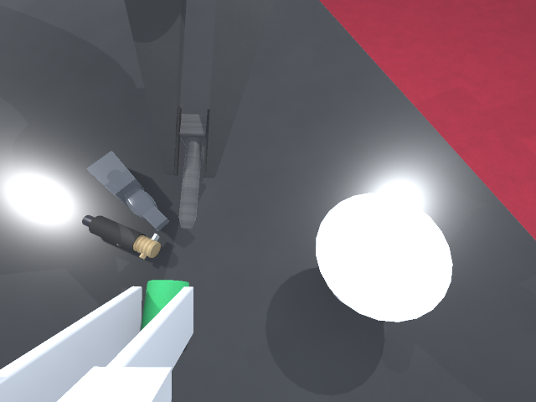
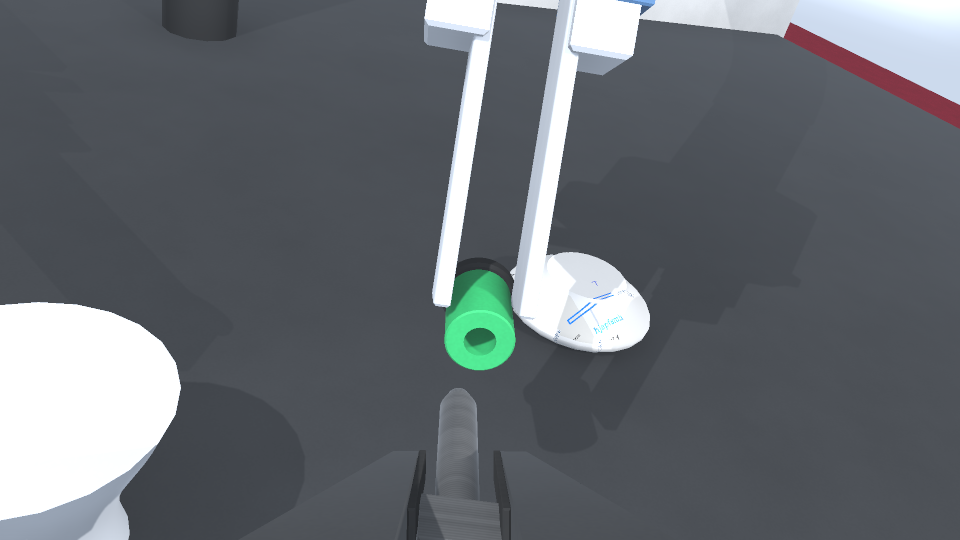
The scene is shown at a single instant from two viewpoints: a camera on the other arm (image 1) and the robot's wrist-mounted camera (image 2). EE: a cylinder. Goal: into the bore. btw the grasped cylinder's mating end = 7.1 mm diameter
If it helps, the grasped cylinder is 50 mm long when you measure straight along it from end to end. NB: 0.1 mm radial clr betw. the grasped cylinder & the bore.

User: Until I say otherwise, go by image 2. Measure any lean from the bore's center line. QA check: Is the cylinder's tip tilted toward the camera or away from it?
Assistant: The tip is tilted 7° away from the camera.

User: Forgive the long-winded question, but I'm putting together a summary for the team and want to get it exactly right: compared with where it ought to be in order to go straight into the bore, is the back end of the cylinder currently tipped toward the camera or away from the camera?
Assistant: Toward

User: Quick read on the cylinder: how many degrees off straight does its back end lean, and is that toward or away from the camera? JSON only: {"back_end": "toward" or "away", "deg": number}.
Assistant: {"back_end": "toward", "deg": 7}

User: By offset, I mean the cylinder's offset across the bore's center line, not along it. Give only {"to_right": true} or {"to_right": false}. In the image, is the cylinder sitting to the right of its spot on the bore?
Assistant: {"to_right": false}

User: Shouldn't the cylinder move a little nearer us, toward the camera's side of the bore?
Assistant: No
